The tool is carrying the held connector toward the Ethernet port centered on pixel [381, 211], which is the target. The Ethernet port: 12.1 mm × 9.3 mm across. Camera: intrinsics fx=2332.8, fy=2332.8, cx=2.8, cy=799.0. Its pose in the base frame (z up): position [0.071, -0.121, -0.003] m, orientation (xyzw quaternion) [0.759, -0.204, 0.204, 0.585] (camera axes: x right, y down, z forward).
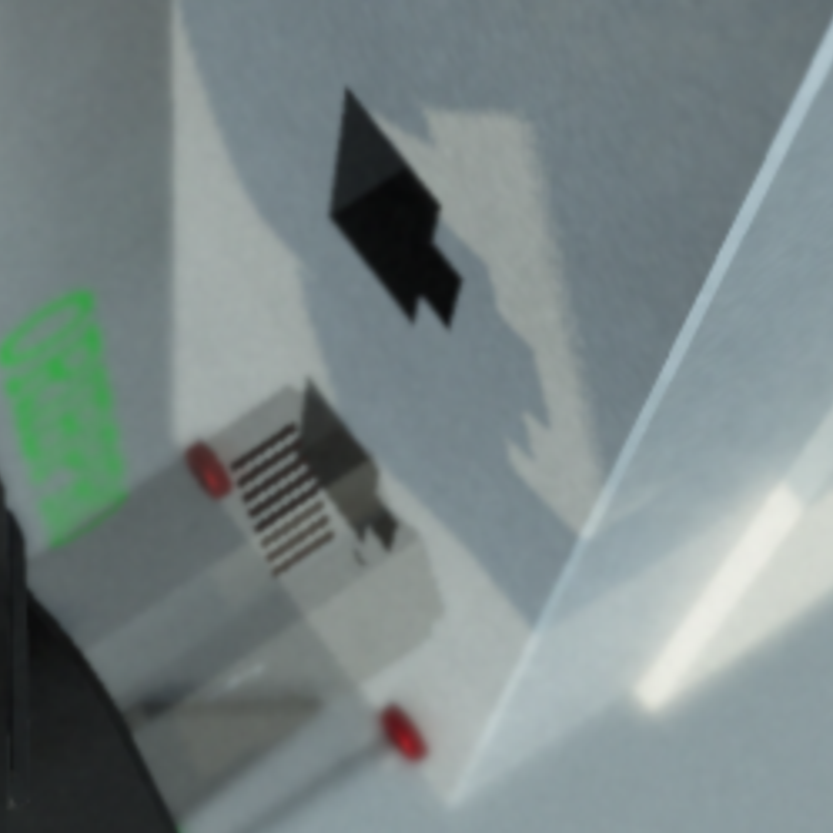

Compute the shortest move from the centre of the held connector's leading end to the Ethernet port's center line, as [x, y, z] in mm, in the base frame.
[0.0, -0.3, -11.4]
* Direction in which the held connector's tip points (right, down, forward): [0.82, -0.56, 0.07]
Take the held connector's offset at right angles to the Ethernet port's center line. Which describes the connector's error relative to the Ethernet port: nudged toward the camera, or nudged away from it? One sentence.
It's nudged toward the camera.
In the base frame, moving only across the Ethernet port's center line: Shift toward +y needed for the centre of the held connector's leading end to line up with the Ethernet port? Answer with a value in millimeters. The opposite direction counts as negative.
-0.3
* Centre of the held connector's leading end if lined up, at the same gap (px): (217, 316)
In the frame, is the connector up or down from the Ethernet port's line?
It's down from the line in the frame.
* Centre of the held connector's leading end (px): (365, 510)
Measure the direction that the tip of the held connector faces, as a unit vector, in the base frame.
[1.00, 0.00, -0.02]
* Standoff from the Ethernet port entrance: 9.0 mm
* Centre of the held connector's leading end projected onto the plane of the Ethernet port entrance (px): (532, 400)
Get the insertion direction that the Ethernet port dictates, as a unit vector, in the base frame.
[1.00, 0.00, 0.00]
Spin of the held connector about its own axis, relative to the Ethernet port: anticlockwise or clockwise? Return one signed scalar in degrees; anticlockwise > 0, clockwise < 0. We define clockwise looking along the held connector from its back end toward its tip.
30
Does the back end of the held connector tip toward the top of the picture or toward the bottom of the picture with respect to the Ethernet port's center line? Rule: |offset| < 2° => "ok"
ok
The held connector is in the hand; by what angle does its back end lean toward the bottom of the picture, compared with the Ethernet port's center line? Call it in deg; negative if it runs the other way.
1
